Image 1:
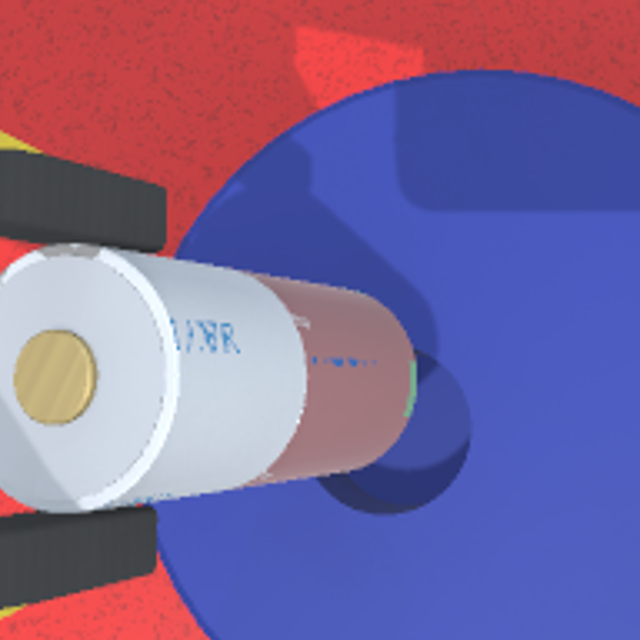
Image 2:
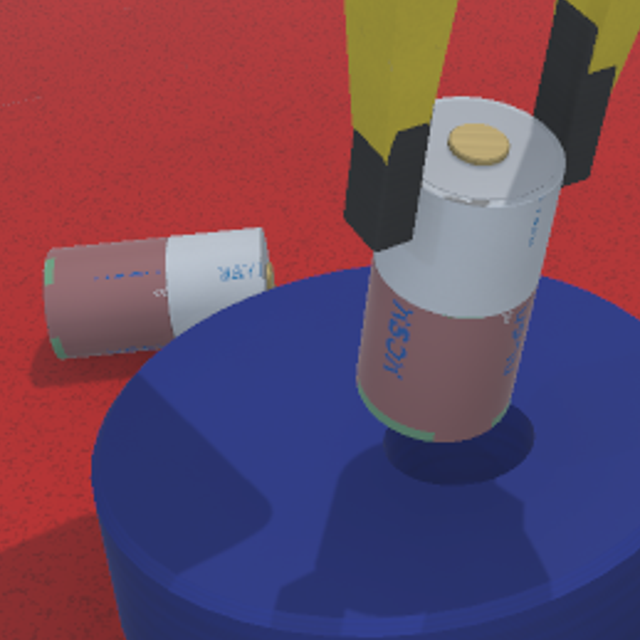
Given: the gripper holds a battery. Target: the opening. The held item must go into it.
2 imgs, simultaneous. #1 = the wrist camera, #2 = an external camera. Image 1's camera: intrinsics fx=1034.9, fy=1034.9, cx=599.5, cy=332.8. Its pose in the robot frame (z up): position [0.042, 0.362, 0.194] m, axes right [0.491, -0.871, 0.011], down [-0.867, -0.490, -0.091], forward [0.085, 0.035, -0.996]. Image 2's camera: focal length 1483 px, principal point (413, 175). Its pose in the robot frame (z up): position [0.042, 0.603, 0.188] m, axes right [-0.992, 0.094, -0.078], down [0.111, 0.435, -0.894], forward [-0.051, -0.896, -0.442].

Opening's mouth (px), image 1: (386, 429)
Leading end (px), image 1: (334, 380)
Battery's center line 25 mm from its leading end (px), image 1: (224, 379)
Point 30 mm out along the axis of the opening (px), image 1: (341, 429)
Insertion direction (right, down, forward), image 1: [-0.01, 0.09, 1.00]
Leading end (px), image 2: (433, 383)
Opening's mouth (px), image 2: (458, 437)
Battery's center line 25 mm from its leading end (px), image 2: (454, 273)
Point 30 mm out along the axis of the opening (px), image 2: (447, 290)
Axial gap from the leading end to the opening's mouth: 16.7 mm
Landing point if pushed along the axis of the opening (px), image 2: (440, 464)
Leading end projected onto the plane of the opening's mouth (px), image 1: (360, 385)
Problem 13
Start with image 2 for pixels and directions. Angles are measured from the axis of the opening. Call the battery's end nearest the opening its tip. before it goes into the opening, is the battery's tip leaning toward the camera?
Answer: no
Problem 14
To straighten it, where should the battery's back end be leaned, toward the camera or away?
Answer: It should be leaned away from the camera.
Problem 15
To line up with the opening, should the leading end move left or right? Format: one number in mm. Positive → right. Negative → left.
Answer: 3.5
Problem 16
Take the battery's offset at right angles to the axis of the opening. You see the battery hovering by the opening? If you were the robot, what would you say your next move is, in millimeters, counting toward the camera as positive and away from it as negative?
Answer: -7.3 mm
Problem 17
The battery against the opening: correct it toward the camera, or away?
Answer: away
